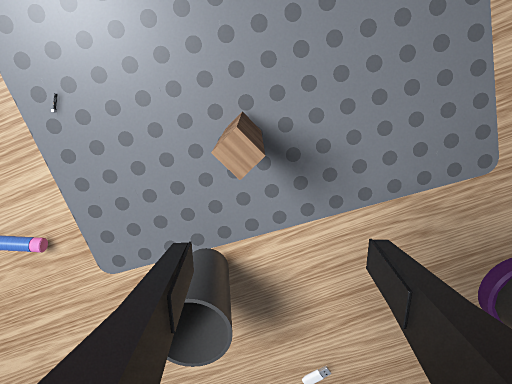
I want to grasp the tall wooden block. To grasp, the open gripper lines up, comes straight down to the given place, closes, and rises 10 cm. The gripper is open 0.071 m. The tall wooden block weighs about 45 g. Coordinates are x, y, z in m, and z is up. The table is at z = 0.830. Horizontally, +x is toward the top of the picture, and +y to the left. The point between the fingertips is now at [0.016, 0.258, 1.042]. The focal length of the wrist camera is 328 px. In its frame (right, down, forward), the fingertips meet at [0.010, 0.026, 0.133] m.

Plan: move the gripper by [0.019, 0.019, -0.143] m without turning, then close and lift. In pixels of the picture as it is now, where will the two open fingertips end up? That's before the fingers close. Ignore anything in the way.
[198, 145] and [287, 144]

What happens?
It's held firmly, and lifts cleanly.

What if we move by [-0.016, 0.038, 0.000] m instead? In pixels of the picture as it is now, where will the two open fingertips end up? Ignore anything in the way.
[104, 290] and [272, 287]

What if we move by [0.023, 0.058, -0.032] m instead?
[79, 181] and [228, 178]

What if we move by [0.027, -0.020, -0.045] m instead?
[245, 165] and [383, 163]

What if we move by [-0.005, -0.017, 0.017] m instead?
[233, 291] and [428, 288]
